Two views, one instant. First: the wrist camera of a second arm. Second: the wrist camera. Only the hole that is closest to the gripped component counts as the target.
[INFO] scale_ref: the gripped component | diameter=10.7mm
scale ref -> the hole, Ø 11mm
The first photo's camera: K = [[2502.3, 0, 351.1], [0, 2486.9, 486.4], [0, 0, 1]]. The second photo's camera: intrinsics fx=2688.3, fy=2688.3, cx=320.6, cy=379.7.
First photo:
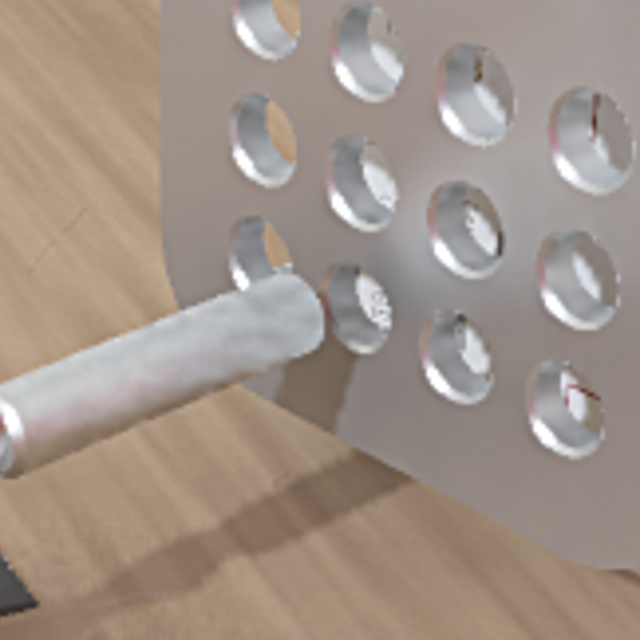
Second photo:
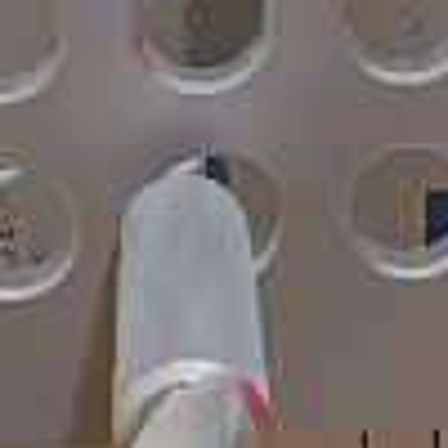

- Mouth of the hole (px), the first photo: (354, 307)
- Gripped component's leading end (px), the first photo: (299, 310)
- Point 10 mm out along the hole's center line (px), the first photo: (299, 332)
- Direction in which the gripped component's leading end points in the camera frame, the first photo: [0.70, -0.34, 0.63]
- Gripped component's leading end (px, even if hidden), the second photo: (185, 233)
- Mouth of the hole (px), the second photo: (211, 221)
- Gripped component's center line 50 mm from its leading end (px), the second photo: (193, 443)
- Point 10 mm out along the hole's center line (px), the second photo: (214, 255)
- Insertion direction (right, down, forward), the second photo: [-0.06, -0.34, 0.94]
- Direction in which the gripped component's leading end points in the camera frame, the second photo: [-0.06, -0.33, 0.94]
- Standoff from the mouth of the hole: 8 mm
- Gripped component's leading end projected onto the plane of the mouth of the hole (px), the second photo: (183, 207)
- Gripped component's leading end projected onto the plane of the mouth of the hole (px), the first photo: (342, 291)
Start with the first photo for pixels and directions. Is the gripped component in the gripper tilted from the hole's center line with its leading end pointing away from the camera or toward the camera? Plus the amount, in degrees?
Away, 1 degree
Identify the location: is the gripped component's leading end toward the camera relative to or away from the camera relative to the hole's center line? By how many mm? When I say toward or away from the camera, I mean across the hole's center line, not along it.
Away, 1 mm
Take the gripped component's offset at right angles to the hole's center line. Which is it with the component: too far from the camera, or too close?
Too far from the camera, 1 mm.
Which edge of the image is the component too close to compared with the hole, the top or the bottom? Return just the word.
top
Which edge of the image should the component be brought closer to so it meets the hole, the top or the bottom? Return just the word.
bottom
